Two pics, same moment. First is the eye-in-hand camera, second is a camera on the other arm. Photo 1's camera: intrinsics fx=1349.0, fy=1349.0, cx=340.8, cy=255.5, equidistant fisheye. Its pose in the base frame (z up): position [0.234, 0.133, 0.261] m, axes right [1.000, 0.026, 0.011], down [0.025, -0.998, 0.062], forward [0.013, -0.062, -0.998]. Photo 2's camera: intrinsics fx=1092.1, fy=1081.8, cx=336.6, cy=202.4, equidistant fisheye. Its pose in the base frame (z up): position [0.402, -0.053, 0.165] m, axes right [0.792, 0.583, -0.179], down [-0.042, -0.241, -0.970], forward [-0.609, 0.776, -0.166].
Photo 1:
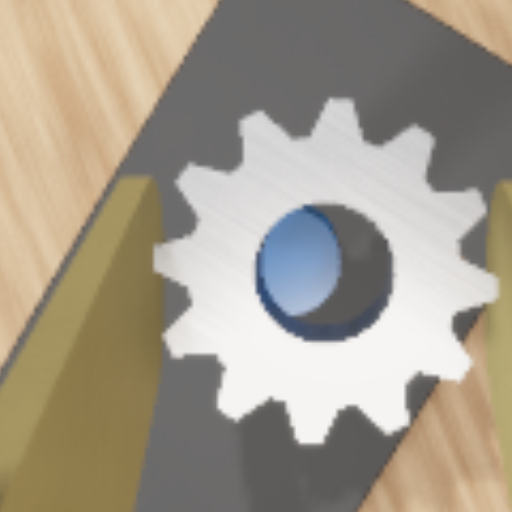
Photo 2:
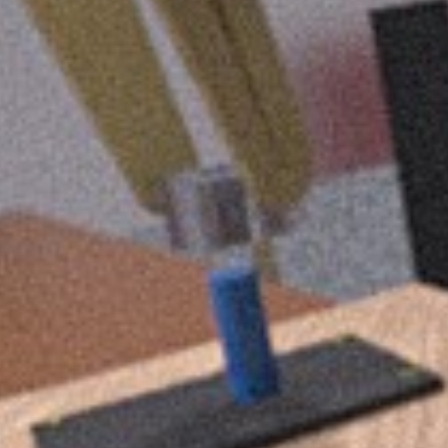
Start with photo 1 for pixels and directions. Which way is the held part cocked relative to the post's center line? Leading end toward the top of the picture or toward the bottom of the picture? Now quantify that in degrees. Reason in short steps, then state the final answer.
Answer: Leading end at (324, 262)
10 mm back along its center line: (324, 269)
If it were straight, that would be at (324, 269)
The difference has a component of 0.1 px toward the bottom of the picture
At about 10.3 px/mm, that's 0.1 / 10.3 = 0.0 mm
Its rear end leans asin(0.0 / 10) = 0° that way
Final answer: 0°
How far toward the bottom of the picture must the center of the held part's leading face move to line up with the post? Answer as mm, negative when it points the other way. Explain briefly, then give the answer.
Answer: Leading end at (324, 262), post at (286, 262)
Gap along the axis ≈ 9.2 mm
Pushed straight on, it lands at (324, 256)
Its miss has a component of 5.1 px toward the top of the picture
Scale that way ≈ 8.99 px/mm
Offset = 5.1 / 8.99 = 0.6 mm
Final answer: +0.6
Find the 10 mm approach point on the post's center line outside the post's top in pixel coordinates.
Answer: (283, 268)
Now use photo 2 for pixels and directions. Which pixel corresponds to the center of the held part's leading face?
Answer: (239, 233)
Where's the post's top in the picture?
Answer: (231, 273)
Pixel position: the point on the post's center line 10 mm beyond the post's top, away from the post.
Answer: (222, 231)
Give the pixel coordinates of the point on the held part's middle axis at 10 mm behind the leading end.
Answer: (230, 191)
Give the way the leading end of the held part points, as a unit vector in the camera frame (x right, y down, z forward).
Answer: [0.18, 0.97, 0.17]
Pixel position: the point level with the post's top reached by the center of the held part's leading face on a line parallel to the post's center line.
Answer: (247, 272)
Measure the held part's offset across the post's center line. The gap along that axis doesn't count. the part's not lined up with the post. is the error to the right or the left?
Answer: to the right
